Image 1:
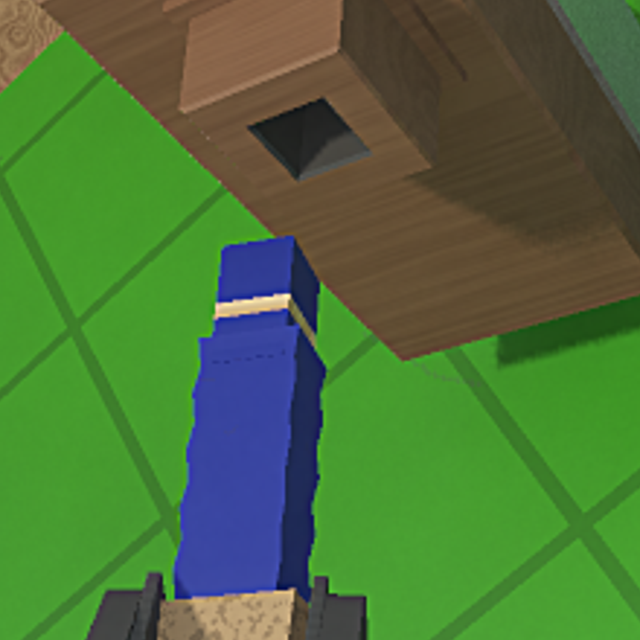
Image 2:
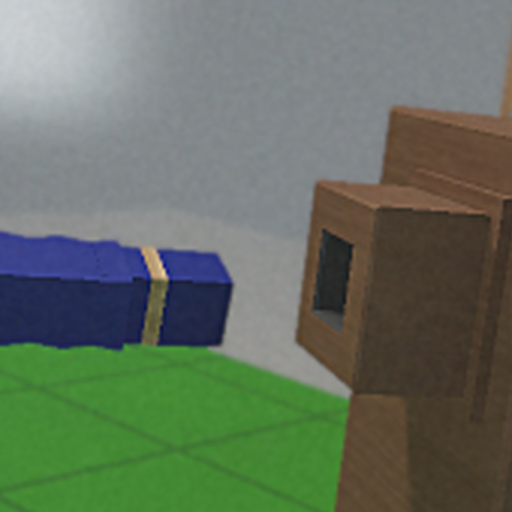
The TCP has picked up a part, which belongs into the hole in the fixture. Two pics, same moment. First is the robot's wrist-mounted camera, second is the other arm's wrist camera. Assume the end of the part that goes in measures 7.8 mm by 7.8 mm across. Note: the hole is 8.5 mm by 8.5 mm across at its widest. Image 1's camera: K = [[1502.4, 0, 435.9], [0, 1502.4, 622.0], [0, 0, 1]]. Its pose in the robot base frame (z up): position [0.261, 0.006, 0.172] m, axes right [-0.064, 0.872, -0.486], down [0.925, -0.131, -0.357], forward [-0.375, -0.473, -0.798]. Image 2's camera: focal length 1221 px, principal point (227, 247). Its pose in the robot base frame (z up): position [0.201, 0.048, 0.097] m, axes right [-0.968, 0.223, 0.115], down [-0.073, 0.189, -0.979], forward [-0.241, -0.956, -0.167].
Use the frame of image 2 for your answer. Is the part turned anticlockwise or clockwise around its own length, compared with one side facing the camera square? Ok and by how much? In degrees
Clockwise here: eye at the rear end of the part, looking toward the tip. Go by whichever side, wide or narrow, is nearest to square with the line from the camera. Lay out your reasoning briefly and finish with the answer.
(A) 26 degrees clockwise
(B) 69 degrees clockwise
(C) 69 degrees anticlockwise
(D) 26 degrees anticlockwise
Across its tip, its midline runs from (214, 331) to (227, 267)
Square to the camera, that would run from (218, 335) to (223, 263)
So it's rolled about 26° clockwise
Answer: A
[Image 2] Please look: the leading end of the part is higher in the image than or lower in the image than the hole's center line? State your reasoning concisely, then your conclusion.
Tip at (220, 299), hole at (331, 280)
Gap along the axis ≈ 9.8 mm
Pushed straight in, it lands at (305, 304)
Its miss has a component of 25.8 px toward the bottom of the picture
Scale that way ≈ 9.28 px/mm
Offset = 25.8 / 9.28 = 2.8 mm
Answer: Lower
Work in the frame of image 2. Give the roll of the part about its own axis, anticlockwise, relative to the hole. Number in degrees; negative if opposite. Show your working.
Across its tip, its midline runs from (214, 331) to (227, 267)
Matched to the hole, that would run from (216, 334) to (225, 264)
So it's rolled about 14° clockwise
Answer: -14
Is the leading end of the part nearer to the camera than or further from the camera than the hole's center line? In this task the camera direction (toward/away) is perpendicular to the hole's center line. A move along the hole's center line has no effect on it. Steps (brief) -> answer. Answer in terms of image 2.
Image 2: tip at (220, 299), hole at (331, 280)
Image 1: tip at (272, 262), hole at (310, 141)
Let g be the gap along the axis, d the offset away from image 2's camera, and s the offset downward in image 2
s ≈ 2.8 mm
In image 2 it looks 11.8 mm out along the axis: 0.93 g + 0.36 d = 11.8
In image 1 it looks -2.9 mm across the axis (right is positive): -0.66 d + 0.75 s = -2.9
Solving: g = 9.8 mm, d = 7.6 mm
Answer: Further
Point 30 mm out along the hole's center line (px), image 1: (289, 395)
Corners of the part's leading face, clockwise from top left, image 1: (222, 244), (294, 233), (320, 279), (251, 289)
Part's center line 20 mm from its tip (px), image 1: (256, 430)
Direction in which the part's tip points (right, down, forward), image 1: [0.03, -0.92, 0.39]
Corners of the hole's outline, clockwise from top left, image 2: (323, 233), (351, 248), (340, 329), (313, 309)
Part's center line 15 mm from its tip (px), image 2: (83, 291)
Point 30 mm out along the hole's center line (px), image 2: (45, 262)
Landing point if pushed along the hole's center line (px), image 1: (279, 185)
